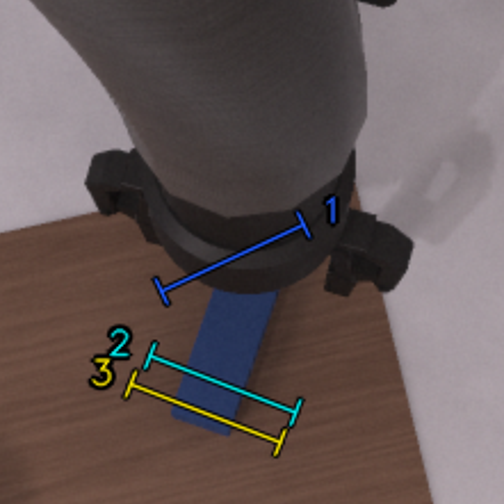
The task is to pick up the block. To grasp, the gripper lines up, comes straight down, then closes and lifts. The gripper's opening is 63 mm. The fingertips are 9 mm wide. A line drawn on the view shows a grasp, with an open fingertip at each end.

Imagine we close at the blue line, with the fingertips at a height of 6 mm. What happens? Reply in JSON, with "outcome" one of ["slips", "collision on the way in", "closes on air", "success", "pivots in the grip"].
{"outcome": "slips"}
